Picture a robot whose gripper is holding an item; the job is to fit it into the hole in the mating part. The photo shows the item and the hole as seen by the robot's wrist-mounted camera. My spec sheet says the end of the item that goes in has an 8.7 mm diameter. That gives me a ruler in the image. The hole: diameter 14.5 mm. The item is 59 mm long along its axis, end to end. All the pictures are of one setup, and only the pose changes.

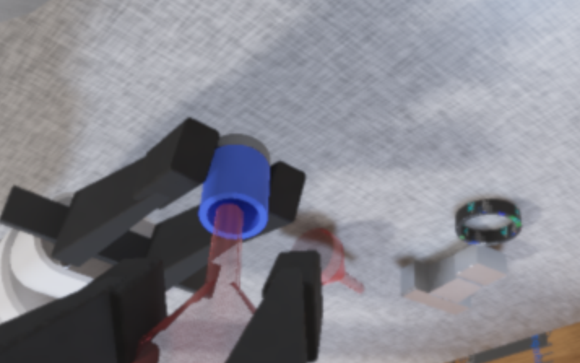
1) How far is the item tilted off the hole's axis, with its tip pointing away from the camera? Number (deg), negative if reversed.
0
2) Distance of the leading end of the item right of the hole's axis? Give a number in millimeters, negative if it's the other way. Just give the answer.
-1
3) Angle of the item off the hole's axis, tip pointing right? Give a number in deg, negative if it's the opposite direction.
0
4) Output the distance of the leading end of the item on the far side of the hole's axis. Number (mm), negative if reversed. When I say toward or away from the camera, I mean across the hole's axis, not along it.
-5
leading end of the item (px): (229, 213)
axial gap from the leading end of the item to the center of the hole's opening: 3 mm

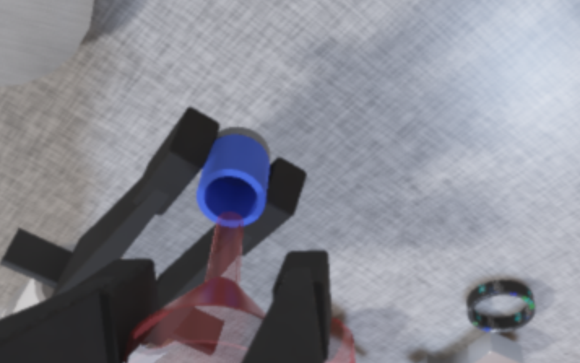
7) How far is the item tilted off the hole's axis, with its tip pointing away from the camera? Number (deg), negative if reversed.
-5
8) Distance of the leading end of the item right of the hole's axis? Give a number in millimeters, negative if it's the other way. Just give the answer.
1
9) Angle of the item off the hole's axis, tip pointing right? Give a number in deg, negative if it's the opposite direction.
-2
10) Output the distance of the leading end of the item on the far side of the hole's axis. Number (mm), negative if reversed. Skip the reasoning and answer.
5
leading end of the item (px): (230, 221)
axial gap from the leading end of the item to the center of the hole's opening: 4 mm

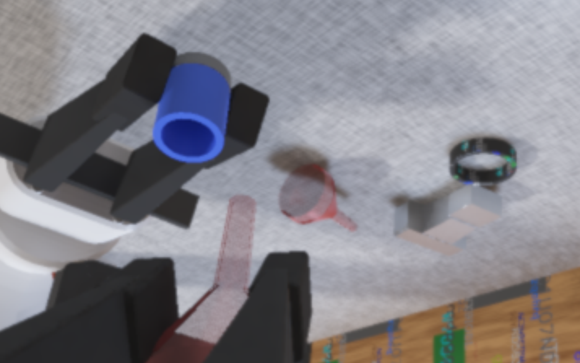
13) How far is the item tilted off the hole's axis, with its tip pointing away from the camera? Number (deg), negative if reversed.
-6
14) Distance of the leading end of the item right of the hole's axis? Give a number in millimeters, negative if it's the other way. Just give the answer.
16
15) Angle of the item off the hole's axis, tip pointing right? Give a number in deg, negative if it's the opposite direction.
1
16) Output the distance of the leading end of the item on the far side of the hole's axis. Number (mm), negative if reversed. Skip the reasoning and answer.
4
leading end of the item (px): (243, 202)
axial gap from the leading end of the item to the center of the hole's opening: 15 mm

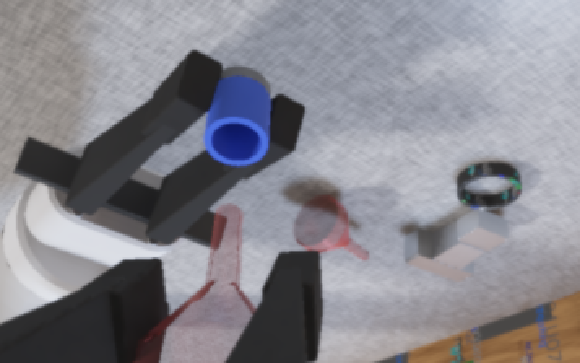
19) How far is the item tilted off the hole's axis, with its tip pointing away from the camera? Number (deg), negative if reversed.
0
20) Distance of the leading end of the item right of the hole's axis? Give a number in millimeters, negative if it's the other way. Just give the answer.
0
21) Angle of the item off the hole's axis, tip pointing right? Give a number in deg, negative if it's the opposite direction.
0
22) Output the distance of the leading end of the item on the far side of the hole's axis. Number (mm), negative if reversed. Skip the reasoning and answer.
0
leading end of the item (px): (229, 212)
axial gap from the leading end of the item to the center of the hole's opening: 28 mm

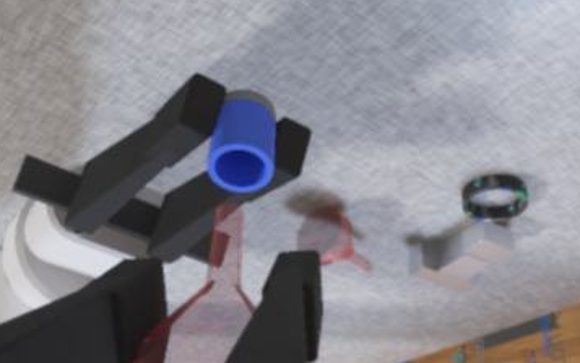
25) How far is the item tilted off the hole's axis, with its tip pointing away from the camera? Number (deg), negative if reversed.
0
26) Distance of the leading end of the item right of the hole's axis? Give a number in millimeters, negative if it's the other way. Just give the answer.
-2
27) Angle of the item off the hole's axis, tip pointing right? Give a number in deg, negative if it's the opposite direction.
0
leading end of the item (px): (230, 212)
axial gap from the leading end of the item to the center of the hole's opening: 17 mm

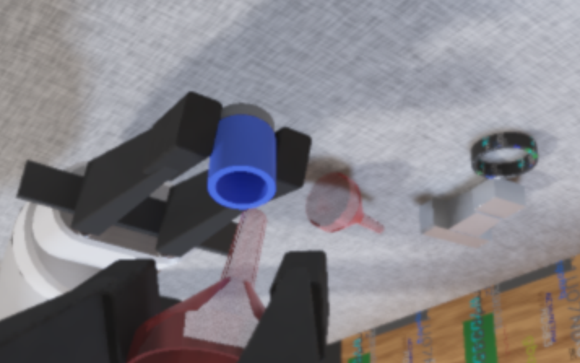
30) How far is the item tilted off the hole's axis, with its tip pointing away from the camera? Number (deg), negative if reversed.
9
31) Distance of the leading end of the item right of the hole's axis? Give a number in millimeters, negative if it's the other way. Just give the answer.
4
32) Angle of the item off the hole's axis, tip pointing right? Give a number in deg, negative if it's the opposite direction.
10
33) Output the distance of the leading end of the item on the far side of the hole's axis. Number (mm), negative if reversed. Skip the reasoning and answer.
-1
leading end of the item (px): (254, 218)
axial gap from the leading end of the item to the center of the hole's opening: 11 mm

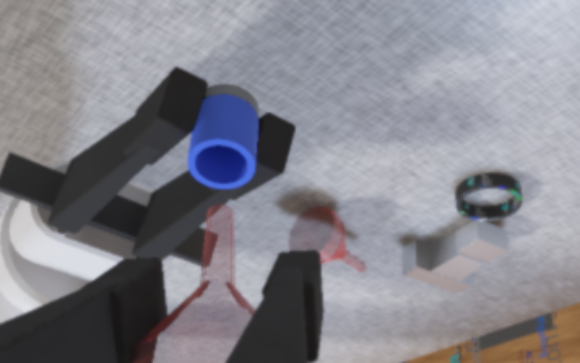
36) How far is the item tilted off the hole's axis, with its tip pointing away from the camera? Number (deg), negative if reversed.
1
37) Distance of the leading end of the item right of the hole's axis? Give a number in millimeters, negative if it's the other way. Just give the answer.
1
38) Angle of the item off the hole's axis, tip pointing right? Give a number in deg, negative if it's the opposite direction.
-2
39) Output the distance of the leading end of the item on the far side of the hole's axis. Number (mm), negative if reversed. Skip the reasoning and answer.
4
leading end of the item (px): (220, 213)
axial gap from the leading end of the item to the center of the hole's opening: 14 mm

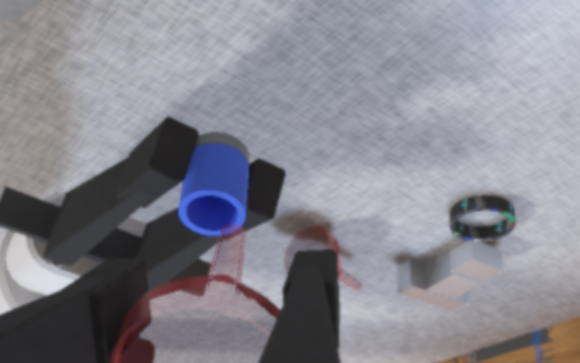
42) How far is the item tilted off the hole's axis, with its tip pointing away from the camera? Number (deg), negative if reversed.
17
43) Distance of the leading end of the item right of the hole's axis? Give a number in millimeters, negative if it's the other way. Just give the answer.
6
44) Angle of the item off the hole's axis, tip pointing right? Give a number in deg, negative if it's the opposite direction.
4
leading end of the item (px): (233, 235)
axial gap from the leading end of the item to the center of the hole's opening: 8 mm
